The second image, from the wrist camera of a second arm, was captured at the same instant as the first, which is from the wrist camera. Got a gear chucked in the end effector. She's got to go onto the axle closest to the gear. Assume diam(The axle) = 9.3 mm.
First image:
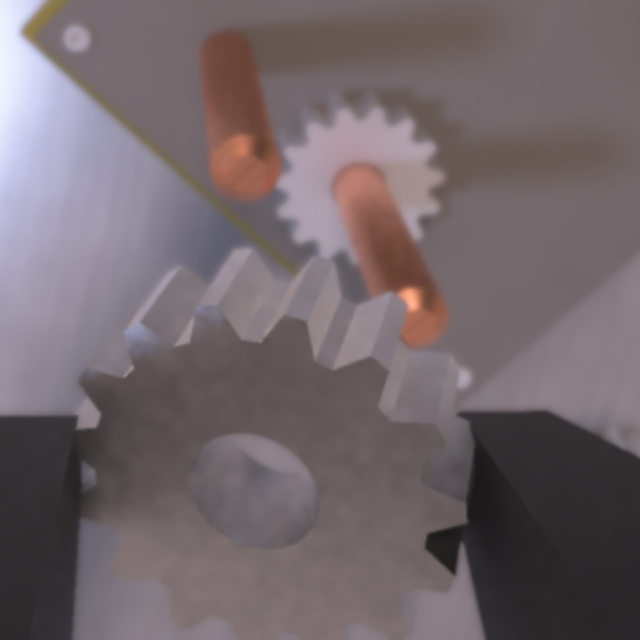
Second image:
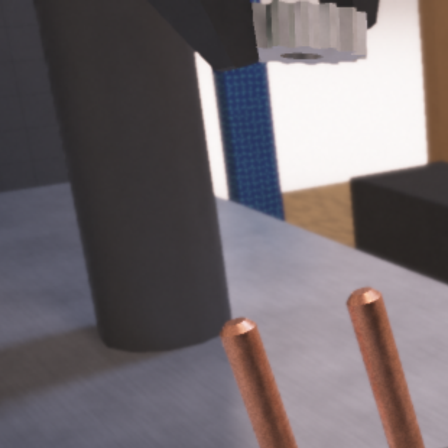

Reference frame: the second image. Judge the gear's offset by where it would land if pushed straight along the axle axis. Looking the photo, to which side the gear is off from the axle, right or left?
Right
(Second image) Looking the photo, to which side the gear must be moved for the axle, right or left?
Left
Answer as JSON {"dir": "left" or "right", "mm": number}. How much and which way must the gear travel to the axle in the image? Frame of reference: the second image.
{"dir": "left", "mm": 1.8}
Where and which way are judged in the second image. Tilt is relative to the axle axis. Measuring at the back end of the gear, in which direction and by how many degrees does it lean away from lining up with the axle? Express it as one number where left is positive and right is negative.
-14°
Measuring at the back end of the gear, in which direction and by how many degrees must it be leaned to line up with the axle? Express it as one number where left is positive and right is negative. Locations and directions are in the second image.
+14°
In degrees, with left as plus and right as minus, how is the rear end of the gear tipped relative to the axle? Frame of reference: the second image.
-14°
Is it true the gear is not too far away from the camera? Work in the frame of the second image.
Yes
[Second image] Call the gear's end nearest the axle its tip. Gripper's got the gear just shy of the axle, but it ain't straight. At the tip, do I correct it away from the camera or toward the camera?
Away
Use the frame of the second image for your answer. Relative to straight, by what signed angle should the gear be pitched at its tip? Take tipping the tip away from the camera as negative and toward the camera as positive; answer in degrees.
-13°
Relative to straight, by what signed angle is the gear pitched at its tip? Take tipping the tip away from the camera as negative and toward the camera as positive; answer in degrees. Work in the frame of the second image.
+13°
